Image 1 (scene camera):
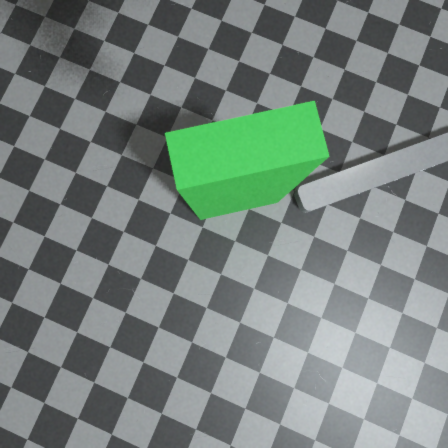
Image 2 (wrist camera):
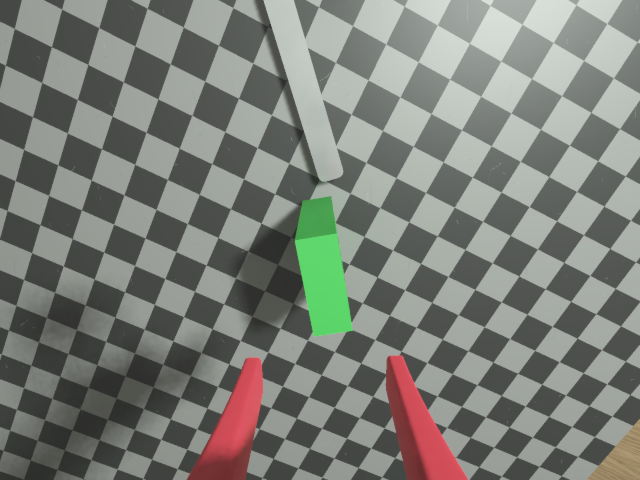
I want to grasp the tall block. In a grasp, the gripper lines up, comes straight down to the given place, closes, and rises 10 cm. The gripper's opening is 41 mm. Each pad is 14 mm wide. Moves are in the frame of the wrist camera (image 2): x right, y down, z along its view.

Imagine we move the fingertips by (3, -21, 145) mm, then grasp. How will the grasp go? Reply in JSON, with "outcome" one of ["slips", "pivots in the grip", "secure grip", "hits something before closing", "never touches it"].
{"outcome": "secure grip"}

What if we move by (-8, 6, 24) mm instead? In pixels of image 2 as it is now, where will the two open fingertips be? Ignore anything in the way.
(249, 368) and (355, 367)

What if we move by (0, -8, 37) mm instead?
(274, 326) and (371, 324)

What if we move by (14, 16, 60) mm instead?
(309, 366) and (395, 365)

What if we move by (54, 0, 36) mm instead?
(404, 346) and (501, 344)

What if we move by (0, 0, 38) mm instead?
(275, 345) and (371, 343)

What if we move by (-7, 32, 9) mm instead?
(244, 457) and (361, 455)

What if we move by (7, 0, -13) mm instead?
(278, 389) and (415, 387)
